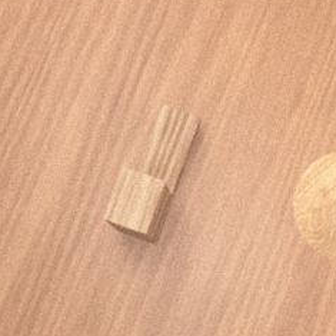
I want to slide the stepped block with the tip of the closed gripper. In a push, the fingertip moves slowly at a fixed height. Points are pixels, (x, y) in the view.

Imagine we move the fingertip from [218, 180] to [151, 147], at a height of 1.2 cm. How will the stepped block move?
It slides, and turns counterclockwise by about 35° (seen from above).
